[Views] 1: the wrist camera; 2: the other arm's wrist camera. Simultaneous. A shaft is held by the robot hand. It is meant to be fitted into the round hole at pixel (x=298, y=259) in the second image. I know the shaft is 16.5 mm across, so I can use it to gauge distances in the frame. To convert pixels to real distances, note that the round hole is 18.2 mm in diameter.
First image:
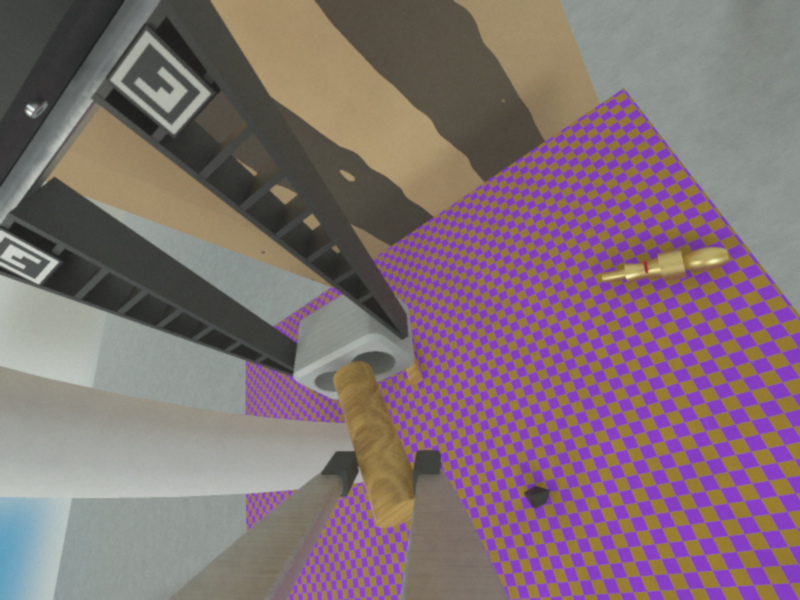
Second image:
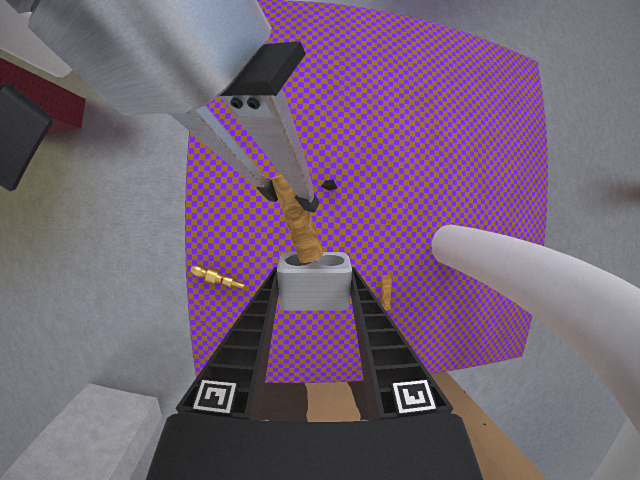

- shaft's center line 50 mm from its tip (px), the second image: [287, 185]
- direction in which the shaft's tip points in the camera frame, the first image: [-0.35, -0.61, 0.71]
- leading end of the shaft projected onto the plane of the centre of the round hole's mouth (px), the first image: [353, 368]
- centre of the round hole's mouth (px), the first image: [373, 364]
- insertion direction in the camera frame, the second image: [0.00, 0.93, 0.37]
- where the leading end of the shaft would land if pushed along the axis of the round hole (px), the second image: [311, 261]
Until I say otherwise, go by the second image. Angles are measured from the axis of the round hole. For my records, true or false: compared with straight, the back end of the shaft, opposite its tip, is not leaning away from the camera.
False
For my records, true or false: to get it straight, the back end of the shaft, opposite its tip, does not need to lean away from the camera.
True
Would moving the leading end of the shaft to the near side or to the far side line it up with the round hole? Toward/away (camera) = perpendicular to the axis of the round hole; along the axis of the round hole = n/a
far side
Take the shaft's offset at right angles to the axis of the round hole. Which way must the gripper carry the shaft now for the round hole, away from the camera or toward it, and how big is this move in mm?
Away from the camera, 3.7 mm.
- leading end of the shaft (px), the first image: [352, 375]
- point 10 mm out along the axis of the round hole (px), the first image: [374, 385]
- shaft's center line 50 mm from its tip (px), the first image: [393, 491]
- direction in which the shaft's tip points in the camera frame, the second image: [0.30, 0.91, 0.29]
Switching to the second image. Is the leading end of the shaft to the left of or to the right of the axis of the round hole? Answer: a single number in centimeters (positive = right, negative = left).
0.84
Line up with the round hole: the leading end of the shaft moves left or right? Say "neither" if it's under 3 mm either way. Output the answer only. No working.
left
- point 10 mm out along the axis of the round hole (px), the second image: [298, 245]
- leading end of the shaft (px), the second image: [311, 257]
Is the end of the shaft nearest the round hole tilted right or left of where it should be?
right
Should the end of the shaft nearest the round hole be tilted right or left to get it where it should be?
left
